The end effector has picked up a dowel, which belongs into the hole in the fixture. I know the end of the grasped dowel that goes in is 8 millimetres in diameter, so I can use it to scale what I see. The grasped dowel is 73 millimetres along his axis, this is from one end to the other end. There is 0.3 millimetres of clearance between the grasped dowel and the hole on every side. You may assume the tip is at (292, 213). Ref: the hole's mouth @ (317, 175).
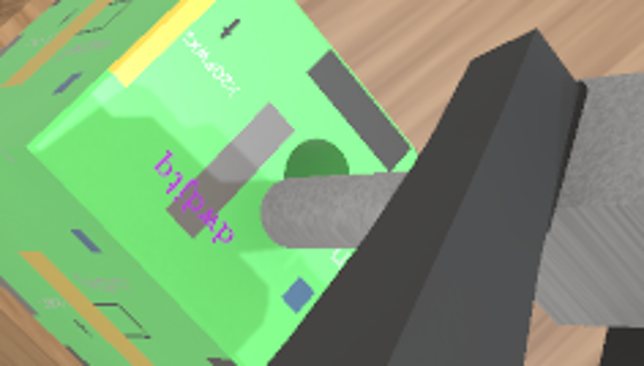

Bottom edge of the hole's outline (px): (319, 212)
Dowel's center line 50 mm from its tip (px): (574, 203)
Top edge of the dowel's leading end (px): (290, 178)
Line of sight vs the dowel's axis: 30°
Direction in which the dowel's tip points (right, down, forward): [-0.72, 0.03, 0.69]
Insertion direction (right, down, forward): [-0.72, 0.03, 0.69]
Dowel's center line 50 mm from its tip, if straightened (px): (574, 203)

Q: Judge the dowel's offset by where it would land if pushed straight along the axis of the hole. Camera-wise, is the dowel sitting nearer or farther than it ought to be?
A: nearer

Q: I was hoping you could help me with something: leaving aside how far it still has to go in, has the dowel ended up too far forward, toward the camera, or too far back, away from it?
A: forward
